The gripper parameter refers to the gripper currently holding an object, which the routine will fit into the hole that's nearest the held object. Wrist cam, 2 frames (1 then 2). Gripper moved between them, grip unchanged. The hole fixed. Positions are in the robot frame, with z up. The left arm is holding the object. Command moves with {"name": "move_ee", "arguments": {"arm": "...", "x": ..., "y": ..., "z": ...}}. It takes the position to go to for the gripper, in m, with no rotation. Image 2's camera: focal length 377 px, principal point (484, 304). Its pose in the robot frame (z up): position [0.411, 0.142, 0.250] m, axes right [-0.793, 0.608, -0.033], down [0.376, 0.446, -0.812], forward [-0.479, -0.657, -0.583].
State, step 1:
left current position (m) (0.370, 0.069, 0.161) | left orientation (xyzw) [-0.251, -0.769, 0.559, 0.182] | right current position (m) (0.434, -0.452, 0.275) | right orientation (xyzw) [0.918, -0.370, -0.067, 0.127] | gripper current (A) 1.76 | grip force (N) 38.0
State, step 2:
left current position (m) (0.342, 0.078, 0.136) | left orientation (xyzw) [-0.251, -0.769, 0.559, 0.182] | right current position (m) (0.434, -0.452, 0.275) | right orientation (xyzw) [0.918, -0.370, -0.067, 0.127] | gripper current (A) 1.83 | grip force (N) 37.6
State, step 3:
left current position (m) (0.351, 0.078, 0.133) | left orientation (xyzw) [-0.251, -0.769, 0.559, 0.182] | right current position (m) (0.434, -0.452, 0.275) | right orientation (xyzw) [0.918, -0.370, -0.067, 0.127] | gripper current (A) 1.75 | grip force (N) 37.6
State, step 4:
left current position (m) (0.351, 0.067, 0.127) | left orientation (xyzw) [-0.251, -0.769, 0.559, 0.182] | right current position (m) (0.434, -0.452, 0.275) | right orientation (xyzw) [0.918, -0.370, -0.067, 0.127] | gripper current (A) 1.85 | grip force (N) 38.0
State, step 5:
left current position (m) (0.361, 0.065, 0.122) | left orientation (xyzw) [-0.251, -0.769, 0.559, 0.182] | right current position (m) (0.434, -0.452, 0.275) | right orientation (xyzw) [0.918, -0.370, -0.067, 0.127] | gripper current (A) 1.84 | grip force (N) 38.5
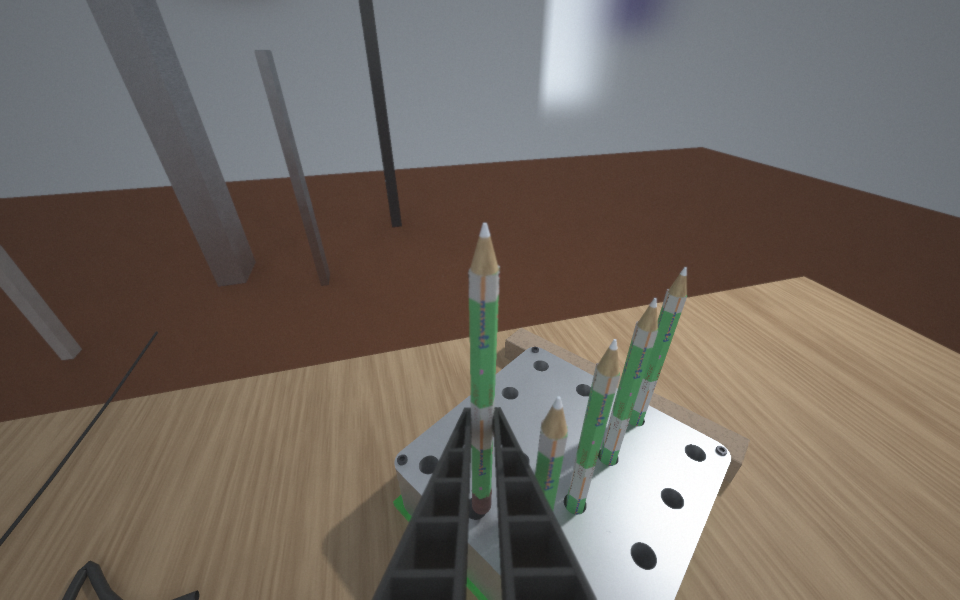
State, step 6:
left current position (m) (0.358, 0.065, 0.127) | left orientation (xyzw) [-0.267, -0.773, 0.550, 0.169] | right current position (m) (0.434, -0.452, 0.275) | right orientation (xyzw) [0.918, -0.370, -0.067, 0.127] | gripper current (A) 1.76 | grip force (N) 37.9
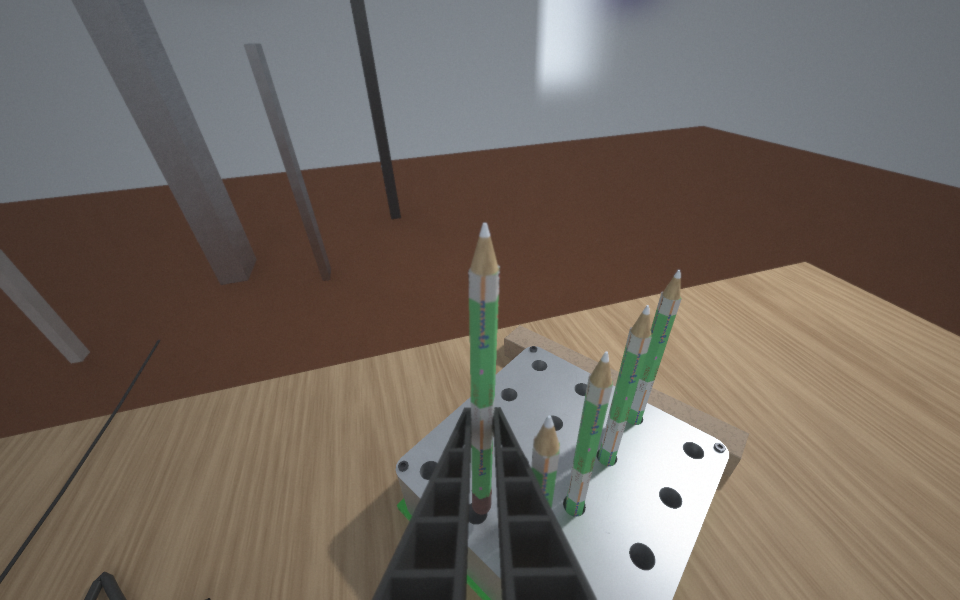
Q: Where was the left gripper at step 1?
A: (0.370, 0.069, 0.161)
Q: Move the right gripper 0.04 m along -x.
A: {"name": "move_ee", "arguments": {"arm": "right", "x": 0.394, "y": -0.452, "z": 0.275}}
